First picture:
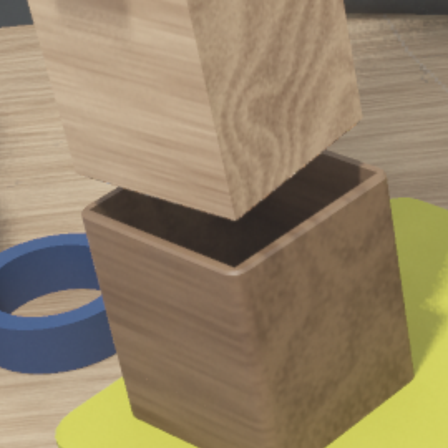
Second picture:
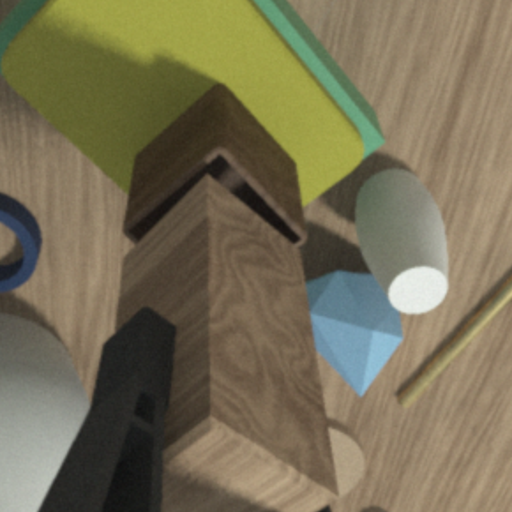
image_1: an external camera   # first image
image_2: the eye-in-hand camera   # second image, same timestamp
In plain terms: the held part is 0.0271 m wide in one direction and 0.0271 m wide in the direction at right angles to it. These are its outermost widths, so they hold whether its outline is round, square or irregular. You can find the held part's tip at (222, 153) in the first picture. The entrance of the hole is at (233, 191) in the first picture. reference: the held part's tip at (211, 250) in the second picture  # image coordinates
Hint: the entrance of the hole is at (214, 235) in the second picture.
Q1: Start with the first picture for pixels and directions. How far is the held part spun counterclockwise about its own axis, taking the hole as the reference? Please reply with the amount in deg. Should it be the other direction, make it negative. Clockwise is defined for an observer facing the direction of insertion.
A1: +5

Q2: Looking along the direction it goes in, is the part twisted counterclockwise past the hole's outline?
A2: Yes.

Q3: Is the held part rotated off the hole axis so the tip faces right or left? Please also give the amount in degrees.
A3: 1° right

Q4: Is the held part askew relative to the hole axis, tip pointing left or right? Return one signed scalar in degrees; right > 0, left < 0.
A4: +1

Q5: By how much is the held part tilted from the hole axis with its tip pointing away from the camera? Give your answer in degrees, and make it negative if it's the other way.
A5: +1

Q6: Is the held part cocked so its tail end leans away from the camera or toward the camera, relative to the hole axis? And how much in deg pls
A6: 1° toward

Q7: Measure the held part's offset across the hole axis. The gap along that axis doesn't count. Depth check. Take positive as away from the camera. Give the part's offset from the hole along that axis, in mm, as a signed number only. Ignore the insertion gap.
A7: +0.8

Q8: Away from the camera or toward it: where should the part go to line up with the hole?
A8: Toward it
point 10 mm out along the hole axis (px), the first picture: (220, 124)
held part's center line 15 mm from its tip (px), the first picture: (199, 50)
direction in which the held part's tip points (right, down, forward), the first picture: [0.09, 0.76, 0.65]
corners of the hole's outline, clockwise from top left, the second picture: (127, 231), (220, 153), (301, 239), (210, 305)
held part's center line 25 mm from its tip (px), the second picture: (212, 323)
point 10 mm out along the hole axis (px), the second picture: (214, 260)
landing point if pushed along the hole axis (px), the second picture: (211, 237)
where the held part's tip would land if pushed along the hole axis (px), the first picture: (229, 189)

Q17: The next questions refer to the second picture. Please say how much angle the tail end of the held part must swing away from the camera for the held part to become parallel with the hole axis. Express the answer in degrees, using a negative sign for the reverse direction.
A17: -1
